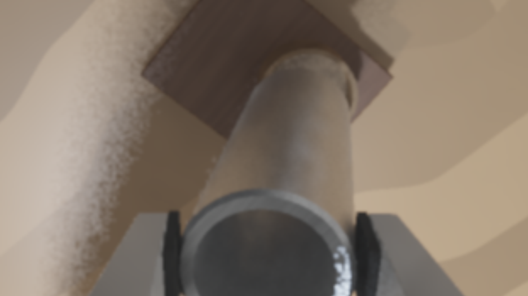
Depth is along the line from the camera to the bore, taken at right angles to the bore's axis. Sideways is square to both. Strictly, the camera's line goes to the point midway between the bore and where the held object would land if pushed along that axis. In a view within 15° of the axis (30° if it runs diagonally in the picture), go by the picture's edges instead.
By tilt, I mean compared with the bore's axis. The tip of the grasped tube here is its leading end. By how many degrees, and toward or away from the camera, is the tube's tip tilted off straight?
4 degrees, away from the camera.
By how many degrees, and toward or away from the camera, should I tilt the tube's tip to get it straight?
4 degrees, toward the camera.
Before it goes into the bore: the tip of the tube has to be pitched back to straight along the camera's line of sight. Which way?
Toward the lens
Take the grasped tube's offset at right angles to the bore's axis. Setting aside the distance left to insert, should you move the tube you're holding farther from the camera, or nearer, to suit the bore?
Farther
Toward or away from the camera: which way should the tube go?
Away from the camera
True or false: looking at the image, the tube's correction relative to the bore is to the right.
True
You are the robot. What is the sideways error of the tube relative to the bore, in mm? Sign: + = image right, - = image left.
-6.4 mm
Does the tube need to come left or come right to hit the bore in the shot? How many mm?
Right, 6.4 mm
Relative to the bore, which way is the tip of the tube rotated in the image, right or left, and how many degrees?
Right, 8 degrees
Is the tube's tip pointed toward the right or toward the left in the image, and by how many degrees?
Toward the right, 8°
